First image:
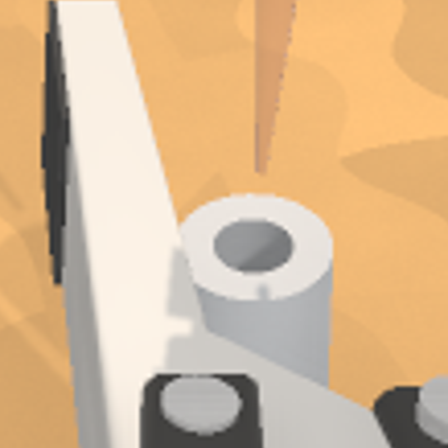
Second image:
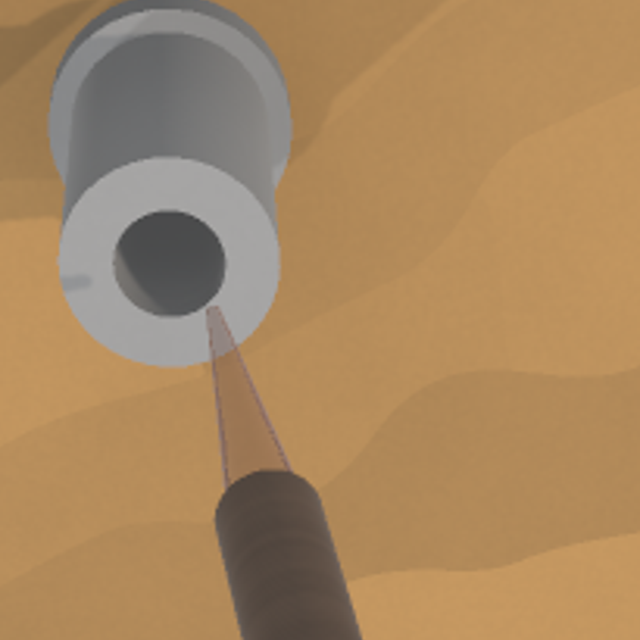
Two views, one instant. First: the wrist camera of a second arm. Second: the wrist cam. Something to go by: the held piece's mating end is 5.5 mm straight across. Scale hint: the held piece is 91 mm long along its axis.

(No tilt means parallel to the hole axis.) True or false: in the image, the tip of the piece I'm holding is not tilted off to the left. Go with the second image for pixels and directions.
False
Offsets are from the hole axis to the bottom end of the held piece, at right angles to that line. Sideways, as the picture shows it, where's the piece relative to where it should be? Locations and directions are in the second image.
Too far right
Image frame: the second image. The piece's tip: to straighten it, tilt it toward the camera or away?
Away, by 3°.
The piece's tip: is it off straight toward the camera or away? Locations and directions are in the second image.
Toward, by 3°.
